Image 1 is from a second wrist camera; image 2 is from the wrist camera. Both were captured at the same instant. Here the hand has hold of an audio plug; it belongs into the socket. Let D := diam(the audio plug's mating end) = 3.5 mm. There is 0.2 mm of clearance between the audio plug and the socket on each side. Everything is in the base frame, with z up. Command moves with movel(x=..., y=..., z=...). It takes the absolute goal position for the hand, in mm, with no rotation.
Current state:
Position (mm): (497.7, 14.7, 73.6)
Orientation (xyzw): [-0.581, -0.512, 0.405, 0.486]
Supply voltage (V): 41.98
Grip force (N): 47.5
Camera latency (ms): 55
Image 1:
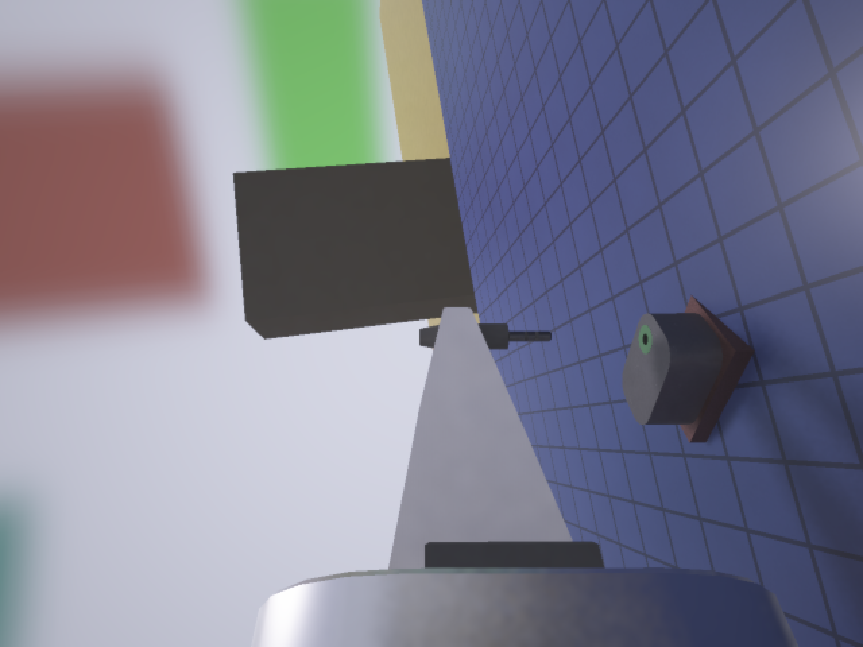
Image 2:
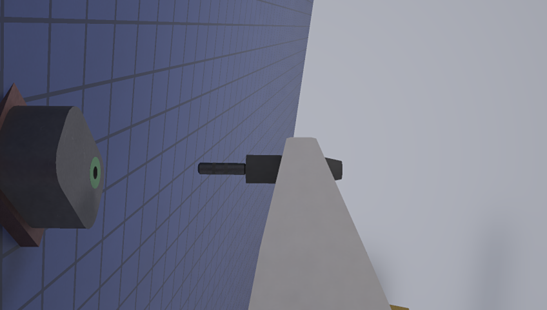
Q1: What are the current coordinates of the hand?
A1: (497.7, 14.7, 73.6)
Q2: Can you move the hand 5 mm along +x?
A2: movel(x=502.7, y=14.7, z=73.6)
